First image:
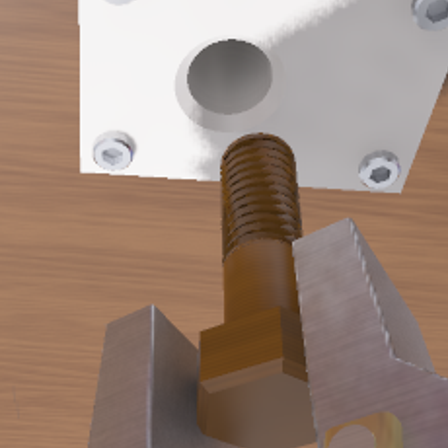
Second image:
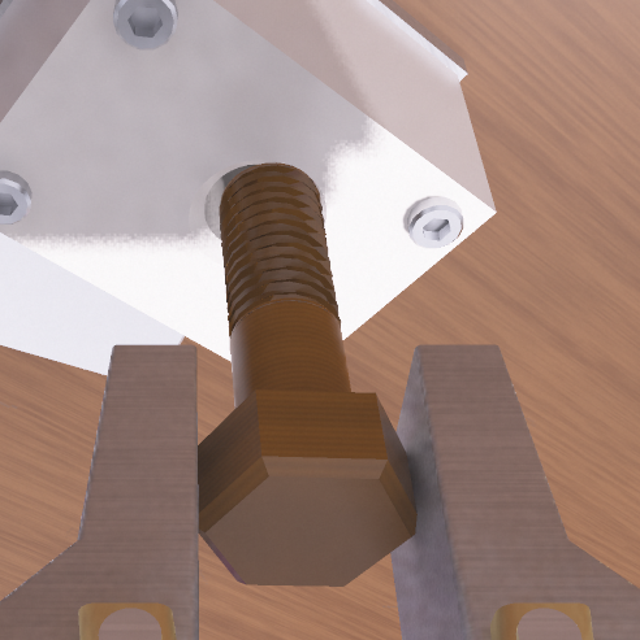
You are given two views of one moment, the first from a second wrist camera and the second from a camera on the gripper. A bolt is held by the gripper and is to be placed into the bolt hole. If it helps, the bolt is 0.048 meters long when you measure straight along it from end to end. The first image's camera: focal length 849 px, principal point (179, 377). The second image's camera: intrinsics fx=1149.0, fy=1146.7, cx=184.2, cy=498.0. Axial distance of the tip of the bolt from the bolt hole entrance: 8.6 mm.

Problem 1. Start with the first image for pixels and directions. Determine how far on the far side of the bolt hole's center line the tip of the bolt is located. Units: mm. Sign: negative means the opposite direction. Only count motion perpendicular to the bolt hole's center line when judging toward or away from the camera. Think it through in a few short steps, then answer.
The first image: tip at (257, 161), bolt hole at (230, 86)
The second image: tip at (269, 202), bolt hole at (257, 218)
Let g be the gap along the axis, d the offset away from the first image's camera, and s the offset to the right in the first image
s ≈ 3.4 mm
In the first image it looks 11.6 mm out along the axis: 0.57 g + 0.82 d - 0.02 s = 11.6
In the second image it looks -1.6 mm out along the axis: 0.62 g - 0.67 d - 0.42 s = -1.6
Solving: g = 8.6 mm, d = 8.2 mm
Final answer: 8.2
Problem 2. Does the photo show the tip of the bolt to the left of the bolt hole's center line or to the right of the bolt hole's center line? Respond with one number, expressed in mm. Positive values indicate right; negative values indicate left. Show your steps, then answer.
Tip at (257, 161), bolt hole at (230, 86)
Gap along the axis ≈ 8.6 mm
Pushed straight in, it lands at (254, 127)
Its miss has a component of 21.2 px right
Scale that way ≈ 6.27 px/mm
Offset = 21.2 / 6.27 = 3.4 mm
Final answer: 3.4
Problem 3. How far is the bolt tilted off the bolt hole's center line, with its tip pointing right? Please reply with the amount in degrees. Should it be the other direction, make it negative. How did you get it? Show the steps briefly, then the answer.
Tip at (257, 161)
30 mm back along its center line: (266, 305)
If it were straight, that would be at (270, 304)
The difference has a component of 4.1 px left
At about 7.34 px/mm, that's 4.1 / 7.34 = 0.6 mm
Its rear end leans asin(0.6 / 30) = 1° that way, so its tip points right
Final answer: 1
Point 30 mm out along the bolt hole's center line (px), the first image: (238, 218)
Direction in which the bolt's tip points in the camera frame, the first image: [0.02, -0.81, 0.59]
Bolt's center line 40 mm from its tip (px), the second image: (300, 465)
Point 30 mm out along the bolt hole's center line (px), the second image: (270, 388)
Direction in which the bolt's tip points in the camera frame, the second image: [-0.03, -0.78, 0.62]
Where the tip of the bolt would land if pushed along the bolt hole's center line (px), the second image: (265, 158)
